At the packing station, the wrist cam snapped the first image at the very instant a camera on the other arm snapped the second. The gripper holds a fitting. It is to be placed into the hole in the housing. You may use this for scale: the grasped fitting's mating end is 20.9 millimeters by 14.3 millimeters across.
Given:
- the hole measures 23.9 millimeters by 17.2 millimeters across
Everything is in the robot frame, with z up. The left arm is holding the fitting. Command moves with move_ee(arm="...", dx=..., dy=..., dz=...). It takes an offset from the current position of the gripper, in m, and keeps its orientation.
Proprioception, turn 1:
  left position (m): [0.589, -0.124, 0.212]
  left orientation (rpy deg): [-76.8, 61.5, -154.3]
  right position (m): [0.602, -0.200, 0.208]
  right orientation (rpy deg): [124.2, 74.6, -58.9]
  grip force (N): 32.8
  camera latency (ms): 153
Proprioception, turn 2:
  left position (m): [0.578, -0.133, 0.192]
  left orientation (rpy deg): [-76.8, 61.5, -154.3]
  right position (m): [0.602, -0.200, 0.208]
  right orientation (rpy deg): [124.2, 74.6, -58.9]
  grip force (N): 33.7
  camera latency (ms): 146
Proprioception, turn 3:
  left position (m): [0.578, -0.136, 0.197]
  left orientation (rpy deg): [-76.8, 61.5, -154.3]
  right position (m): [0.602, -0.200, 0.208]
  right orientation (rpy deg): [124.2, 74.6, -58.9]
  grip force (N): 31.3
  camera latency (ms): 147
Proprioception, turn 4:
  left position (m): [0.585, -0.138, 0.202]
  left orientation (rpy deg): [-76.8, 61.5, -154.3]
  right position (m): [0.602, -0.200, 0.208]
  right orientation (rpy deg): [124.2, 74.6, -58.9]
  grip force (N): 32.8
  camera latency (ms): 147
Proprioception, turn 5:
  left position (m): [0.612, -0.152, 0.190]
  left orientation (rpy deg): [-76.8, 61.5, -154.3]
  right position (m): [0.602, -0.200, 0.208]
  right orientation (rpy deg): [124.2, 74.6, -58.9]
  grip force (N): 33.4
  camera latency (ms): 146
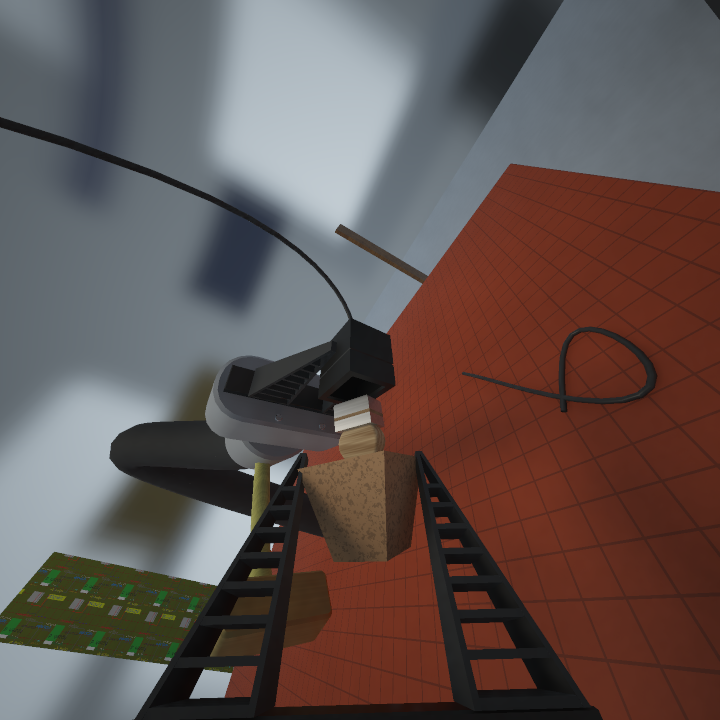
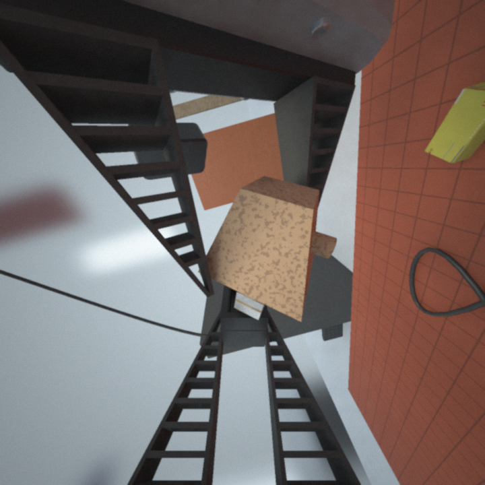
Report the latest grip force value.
33.4 N
